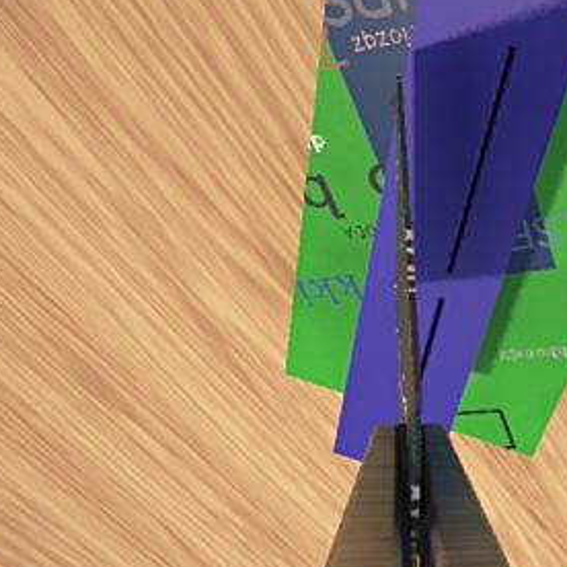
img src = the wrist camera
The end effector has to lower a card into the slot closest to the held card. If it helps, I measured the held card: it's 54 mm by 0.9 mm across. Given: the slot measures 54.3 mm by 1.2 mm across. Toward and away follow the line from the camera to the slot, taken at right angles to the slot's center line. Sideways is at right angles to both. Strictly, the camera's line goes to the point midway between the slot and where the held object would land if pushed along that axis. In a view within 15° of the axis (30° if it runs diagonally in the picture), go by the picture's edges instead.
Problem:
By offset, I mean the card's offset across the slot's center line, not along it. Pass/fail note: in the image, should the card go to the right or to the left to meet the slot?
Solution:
To the right

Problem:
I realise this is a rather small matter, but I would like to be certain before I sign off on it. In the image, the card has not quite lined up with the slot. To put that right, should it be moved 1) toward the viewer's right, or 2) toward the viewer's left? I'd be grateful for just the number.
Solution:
1

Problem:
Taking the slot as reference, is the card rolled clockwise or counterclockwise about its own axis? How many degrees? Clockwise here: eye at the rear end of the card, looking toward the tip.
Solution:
10° counterclockwise

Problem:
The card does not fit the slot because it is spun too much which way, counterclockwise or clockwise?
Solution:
counterclockwise

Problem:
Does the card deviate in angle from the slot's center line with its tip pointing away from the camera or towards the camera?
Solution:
away

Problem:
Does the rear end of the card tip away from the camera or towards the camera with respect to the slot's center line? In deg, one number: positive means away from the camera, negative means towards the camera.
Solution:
-9

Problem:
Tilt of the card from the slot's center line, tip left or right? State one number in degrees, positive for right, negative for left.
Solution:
-15

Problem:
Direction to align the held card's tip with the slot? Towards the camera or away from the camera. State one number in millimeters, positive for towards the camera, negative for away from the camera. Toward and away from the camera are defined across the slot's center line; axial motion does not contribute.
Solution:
10

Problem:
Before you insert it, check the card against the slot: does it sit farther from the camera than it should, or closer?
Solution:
Farther
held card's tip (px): (398, 206)
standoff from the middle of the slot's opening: 9 mm
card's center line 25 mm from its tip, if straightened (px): (359, 279)
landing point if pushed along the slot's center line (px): (410, 183)
